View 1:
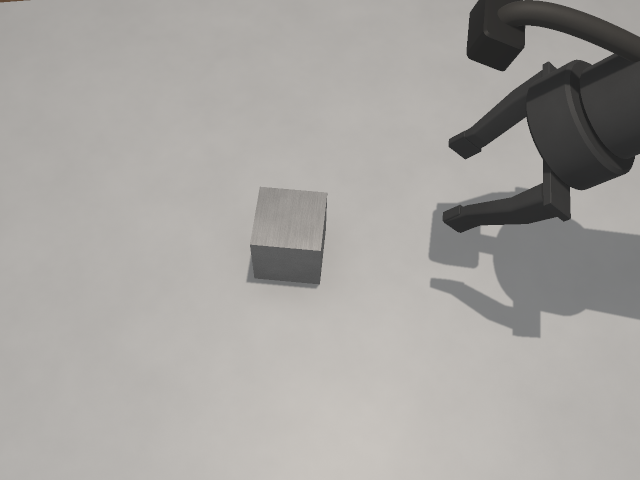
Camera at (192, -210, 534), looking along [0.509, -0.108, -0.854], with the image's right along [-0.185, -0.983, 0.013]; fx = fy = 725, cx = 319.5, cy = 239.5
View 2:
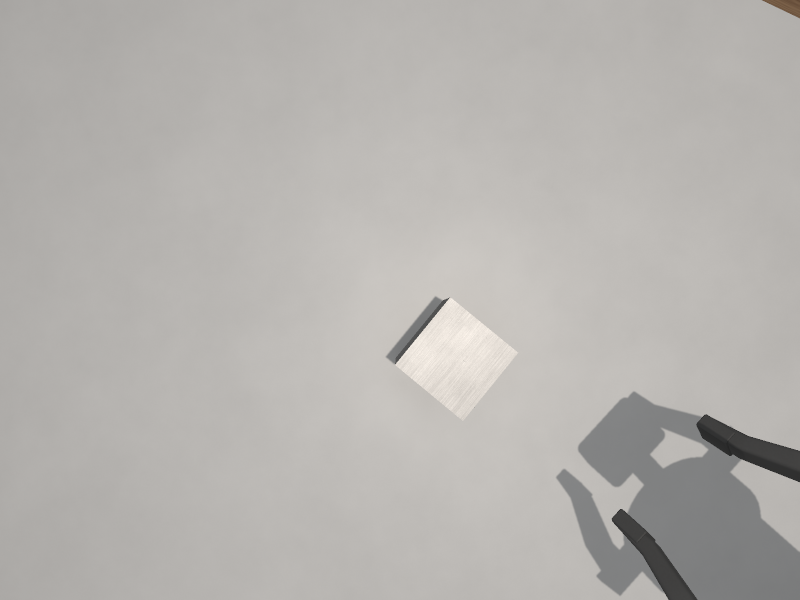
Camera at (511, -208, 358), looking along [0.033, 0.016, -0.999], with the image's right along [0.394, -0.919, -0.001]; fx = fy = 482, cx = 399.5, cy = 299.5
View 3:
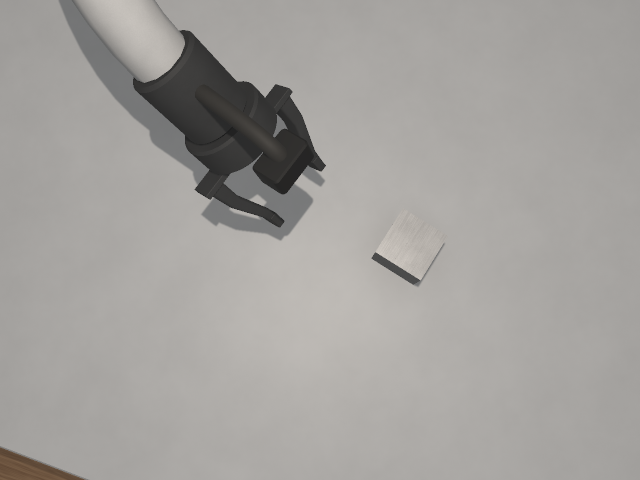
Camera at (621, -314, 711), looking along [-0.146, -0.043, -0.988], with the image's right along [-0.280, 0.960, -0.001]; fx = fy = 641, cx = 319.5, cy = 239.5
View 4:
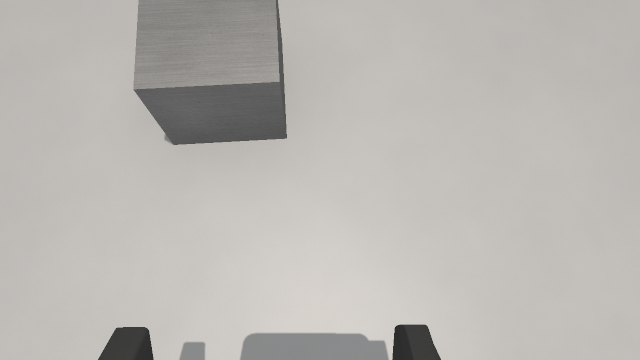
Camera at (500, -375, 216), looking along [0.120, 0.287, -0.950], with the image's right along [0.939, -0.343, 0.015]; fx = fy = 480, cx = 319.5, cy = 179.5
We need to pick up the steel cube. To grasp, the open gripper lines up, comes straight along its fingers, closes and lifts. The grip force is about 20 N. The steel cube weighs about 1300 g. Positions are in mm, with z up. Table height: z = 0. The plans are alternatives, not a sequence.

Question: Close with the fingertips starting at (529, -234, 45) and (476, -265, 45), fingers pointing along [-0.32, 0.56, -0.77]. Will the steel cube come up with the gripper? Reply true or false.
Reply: false

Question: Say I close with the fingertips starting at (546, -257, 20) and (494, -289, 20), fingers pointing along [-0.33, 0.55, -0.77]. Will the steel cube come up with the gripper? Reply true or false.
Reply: false
